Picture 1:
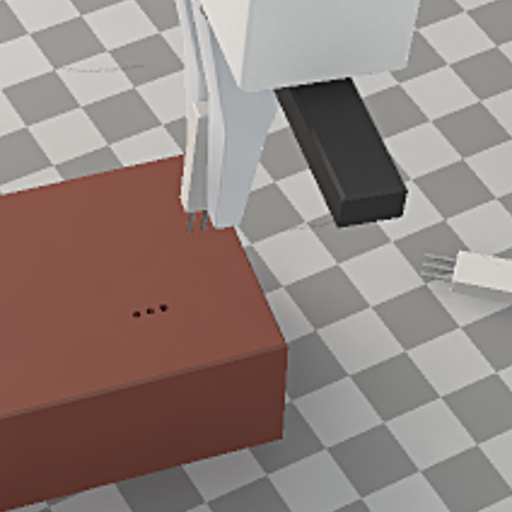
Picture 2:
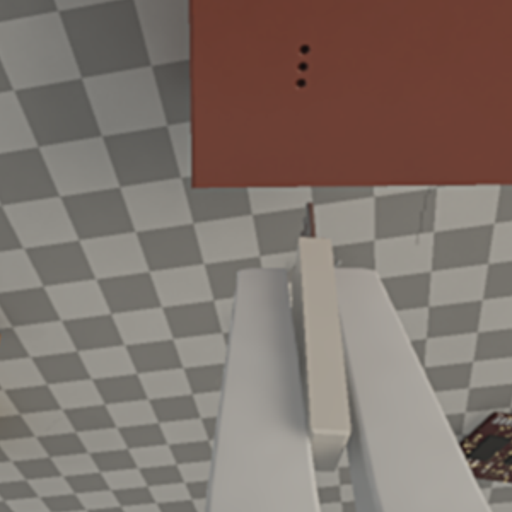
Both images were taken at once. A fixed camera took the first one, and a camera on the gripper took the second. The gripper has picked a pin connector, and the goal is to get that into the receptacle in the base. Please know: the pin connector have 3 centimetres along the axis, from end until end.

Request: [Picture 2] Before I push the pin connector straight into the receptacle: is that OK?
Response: No. Tilt the pin connector's tail end 5 degrees to the right and 3 degrees toward the viewer, pivoting on its tip. Shift the pin connector 4 mm to the right and 9 mm toward the viewer. Then guide it straight in.
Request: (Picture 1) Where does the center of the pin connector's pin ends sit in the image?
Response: [203, 228]
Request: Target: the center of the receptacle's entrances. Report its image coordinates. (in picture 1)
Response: [150, 310]
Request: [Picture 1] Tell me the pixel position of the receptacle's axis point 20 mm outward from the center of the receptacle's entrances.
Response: [147, 236]
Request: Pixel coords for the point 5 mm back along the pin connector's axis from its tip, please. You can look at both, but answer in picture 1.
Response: [206, 209]
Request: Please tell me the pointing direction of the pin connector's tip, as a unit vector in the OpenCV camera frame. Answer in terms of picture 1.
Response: [-0.13, 0.53, 0.84]
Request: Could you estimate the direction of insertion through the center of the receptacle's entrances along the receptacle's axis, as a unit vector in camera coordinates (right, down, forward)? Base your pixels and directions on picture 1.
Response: [-0.04, 0.56, 0.83]
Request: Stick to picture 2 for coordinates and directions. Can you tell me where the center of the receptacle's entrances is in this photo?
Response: [302, 67]
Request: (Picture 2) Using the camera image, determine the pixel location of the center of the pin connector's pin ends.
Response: [306, 219]
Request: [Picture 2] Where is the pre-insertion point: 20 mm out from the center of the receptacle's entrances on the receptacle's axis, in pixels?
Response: [324, 155]
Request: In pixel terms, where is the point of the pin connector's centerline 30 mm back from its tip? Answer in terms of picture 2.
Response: [323, 449]
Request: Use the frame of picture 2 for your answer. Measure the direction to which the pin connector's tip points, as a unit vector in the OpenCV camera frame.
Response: [0.05, -0.74, 0.67]
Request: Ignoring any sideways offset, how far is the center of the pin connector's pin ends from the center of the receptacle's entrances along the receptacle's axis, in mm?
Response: 20 mm
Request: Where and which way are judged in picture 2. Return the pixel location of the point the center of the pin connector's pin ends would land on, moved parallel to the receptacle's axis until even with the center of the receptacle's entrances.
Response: [289, 128]
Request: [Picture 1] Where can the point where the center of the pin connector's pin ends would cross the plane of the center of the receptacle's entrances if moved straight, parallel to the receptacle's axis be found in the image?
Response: [203, 301]
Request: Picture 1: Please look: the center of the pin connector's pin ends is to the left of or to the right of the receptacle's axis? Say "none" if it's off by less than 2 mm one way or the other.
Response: Right
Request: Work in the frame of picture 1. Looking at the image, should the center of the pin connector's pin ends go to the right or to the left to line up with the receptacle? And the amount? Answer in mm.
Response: Left, 10 mm
